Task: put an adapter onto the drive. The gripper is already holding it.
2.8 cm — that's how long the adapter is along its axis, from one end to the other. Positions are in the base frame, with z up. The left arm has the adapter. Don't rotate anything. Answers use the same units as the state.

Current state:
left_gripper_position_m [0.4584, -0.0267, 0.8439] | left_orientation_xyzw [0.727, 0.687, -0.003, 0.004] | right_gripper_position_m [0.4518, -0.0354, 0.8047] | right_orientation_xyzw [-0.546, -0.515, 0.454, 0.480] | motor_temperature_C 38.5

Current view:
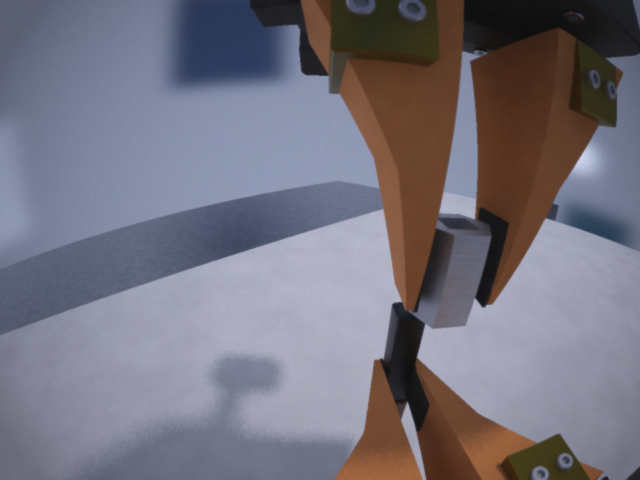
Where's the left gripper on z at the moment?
0.8439 m
